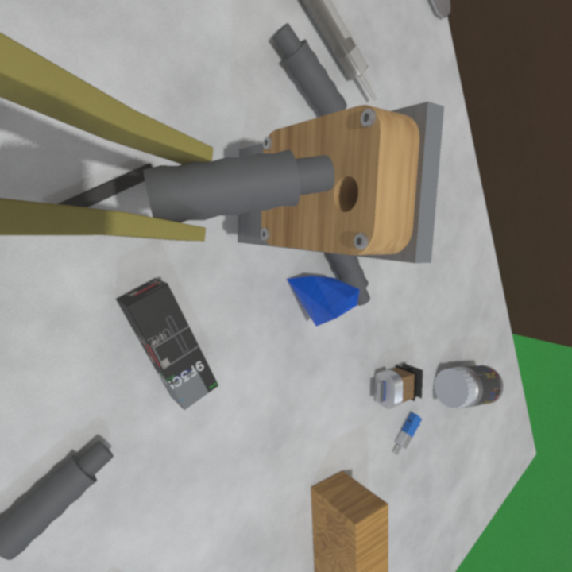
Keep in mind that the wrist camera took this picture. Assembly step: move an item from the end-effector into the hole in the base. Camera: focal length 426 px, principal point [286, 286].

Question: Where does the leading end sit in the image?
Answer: [328, 172]
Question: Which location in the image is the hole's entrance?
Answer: [345, 194]
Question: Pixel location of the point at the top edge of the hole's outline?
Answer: [348, 175]
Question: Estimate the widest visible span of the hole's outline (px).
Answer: 36
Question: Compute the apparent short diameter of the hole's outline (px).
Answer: 24
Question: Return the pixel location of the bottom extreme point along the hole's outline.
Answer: [343, 212]
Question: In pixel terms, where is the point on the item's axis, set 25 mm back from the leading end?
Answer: [261, 182]
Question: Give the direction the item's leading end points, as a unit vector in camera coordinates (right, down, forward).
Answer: [0.96, -0.19, 0.23]
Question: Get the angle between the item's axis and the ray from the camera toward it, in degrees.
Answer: 69
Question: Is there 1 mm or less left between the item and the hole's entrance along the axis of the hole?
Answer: No
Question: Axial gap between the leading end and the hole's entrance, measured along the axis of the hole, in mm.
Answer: 9.7 mm
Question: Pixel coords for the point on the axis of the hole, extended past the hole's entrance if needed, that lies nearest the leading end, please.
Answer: [326, 192]
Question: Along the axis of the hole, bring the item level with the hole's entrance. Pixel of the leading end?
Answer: [347, 175]
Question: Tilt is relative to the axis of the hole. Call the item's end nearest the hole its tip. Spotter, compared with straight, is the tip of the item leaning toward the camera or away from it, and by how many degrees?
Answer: Toward the camera, 18°
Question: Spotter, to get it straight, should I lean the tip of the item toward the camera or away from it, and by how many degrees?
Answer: Away from the camera, 18°
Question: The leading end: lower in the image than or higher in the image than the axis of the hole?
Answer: Higher
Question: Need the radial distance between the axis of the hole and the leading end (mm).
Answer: 6.9
